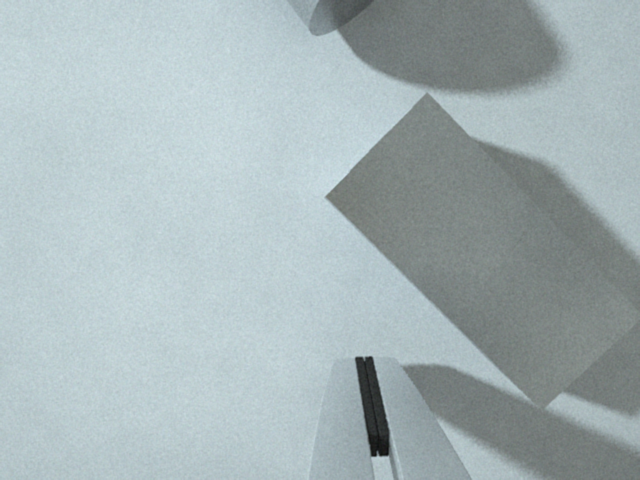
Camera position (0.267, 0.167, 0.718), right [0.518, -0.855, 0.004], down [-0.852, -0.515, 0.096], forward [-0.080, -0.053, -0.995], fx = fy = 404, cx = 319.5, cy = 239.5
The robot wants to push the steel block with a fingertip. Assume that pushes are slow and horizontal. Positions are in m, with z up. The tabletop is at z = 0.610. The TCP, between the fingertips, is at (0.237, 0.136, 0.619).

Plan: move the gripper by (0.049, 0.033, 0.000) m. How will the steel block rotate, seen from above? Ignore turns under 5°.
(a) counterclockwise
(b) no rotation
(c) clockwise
c

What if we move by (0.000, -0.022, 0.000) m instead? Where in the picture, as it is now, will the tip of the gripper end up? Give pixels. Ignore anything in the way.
(438, 409)

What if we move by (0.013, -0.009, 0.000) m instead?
(419, 341)

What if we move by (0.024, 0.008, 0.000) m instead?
(387, 272)

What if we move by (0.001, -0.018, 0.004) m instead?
(429, 407)
